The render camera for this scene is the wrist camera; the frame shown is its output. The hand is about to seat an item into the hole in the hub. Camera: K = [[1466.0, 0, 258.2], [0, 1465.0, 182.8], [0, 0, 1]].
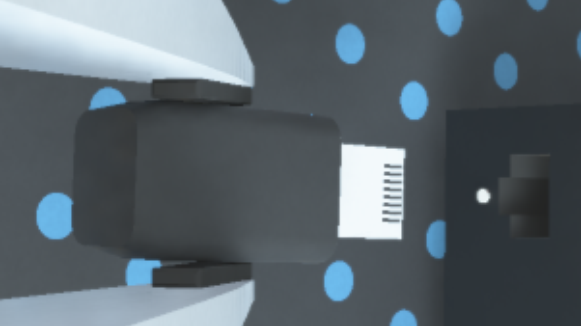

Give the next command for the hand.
Swing the item's tail end 2.2° further from the camera, pivoting on its leading end. Shift the item 1 mm nearer to the camera. Then guide it straight in.
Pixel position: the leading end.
x=385, y=194
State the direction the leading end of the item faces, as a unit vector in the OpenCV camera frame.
[0.74, 0.05, 0.67]
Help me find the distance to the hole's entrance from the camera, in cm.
21.4 cm
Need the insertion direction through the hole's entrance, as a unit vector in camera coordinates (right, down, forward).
[0.77, 0.01, 0.64]
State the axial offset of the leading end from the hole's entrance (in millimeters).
28 mm
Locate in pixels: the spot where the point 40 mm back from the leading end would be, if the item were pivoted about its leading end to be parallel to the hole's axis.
x=136, y=190
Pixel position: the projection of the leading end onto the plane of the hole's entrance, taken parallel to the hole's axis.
x=522, y=196
